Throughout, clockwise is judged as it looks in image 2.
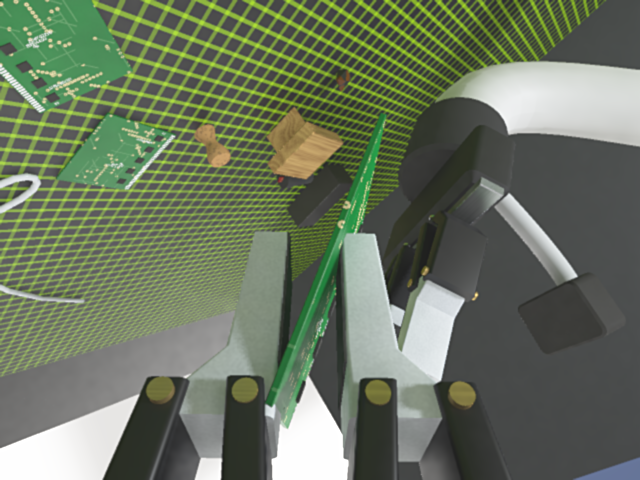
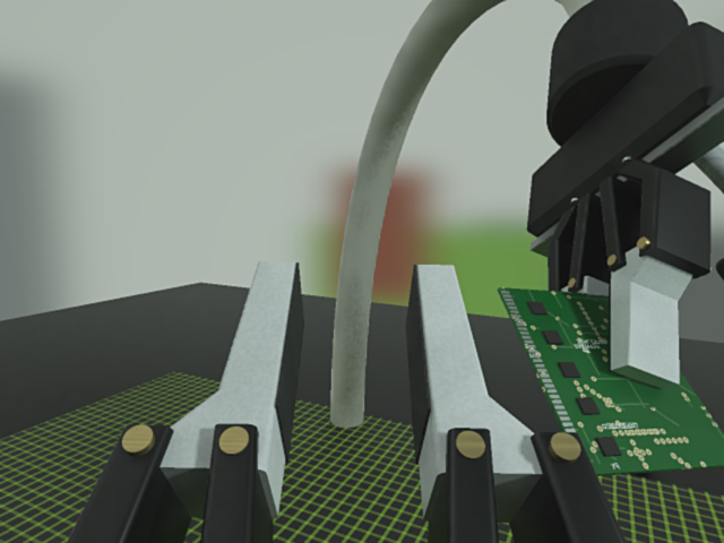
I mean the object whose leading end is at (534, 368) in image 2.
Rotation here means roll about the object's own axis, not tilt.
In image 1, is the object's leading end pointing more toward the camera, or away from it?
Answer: away
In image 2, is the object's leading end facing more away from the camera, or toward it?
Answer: toward
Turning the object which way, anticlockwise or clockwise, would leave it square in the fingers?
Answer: clockwise
